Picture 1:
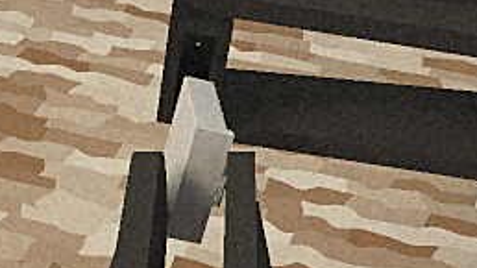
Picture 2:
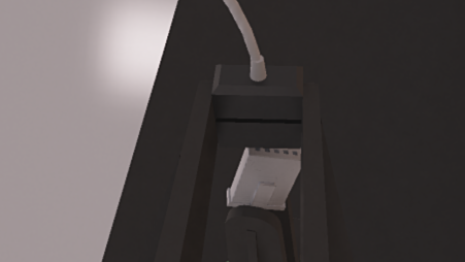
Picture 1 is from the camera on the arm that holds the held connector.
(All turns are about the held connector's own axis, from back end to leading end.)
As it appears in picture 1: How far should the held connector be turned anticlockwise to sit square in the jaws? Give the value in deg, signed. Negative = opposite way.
17

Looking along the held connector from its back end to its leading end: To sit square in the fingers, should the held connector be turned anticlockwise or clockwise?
anticlockwise

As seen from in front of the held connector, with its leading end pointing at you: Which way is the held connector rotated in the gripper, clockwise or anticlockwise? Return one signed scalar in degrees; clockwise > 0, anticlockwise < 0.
-17

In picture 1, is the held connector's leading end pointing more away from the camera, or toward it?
away
